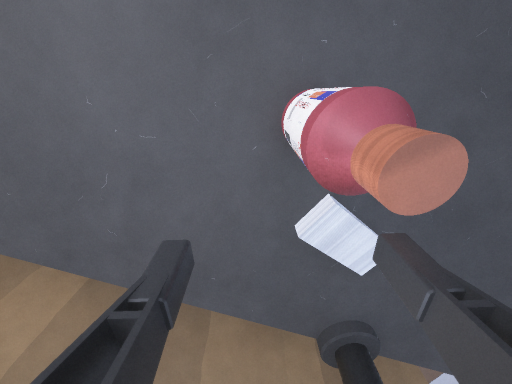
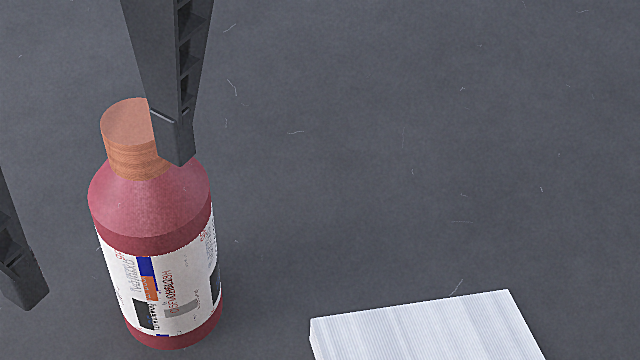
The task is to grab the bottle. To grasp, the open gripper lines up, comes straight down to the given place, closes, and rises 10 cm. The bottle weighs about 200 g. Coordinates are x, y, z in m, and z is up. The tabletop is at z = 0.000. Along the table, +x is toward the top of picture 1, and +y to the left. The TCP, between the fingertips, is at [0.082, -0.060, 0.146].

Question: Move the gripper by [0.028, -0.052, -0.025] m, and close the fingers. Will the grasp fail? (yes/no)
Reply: no

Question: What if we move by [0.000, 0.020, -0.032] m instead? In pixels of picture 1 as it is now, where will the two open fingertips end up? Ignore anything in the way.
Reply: [169, 210] and [303, 206]

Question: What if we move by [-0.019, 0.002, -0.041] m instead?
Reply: [211, 231] and [327, 227]

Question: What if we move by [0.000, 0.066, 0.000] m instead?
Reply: [11, 254] and [195, 249]

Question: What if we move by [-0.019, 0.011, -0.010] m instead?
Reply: [177, 272] and [328, 268]

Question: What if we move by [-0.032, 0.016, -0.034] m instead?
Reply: [186, 257] and [303, 253]

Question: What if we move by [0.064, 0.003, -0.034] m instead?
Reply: [188, 63] and [360, 59]

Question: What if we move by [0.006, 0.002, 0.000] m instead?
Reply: [186, 238] and [373, 232]

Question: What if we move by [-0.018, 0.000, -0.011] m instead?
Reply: [203, 267] and [352, 262]
